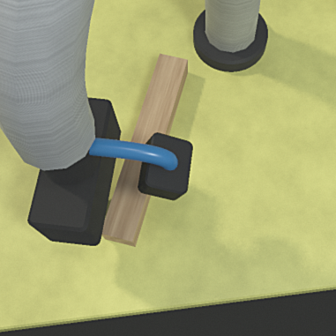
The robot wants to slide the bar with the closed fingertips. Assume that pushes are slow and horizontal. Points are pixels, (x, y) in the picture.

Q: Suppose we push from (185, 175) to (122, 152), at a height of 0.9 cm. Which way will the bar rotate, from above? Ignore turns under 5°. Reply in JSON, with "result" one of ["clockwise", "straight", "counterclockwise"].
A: {"result": "clockwise"}
